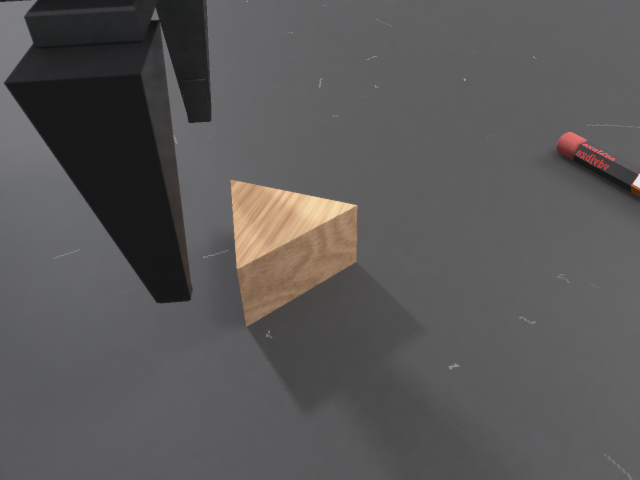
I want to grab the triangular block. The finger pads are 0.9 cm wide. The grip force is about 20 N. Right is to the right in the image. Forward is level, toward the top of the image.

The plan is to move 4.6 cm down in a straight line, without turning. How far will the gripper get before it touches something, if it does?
About 4.0 cm
